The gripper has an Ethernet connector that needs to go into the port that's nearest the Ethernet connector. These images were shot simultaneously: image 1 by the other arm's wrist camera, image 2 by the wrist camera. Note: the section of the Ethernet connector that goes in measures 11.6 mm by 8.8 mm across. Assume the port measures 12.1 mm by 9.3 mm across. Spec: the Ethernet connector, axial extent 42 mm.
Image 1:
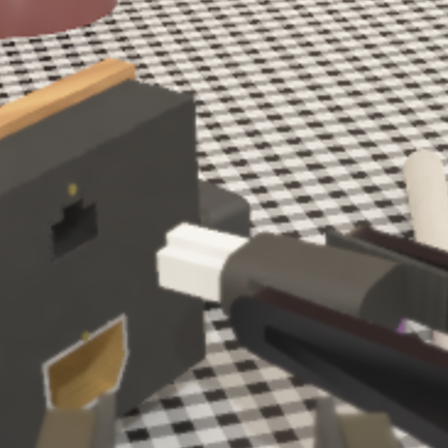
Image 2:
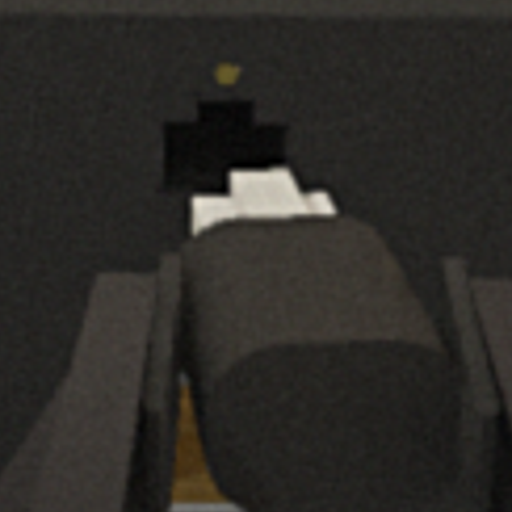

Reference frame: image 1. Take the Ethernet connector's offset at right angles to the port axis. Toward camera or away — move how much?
1 mm toward the camera.

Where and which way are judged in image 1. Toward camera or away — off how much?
1 mm away from the camera.

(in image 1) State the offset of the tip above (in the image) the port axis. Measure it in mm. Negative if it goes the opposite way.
2

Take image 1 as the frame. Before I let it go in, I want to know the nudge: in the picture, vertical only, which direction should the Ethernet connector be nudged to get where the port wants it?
Down

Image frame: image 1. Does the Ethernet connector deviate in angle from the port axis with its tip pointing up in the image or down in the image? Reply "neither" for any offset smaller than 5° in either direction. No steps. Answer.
neither

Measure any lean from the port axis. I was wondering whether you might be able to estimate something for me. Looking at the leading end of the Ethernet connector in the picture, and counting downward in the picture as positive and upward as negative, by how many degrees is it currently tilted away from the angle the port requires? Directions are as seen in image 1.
+3°

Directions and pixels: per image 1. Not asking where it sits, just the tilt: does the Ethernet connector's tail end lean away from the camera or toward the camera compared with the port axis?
Away
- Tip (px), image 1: (176, 255)
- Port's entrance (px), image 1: (75, 230)
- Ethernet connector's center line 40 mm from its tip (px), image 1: (371, 306)
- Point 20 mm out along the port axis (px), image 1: (155, 258)
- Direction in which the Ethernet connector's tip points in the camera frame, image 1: [-0.80, -0.24, 0.54]
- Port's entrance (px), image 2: (225, 156)
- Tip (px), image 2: (258, 230)
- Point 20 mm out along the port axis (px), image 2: (234, 224)
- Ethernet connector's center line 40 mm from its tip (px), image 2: (331, 416)
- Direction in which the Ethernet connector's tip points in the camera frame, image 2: [-0.11, -0.29, 0.95]
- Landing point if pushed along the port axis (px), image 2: (245, 151)
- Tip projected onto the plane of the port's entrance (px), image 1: (81, 224)
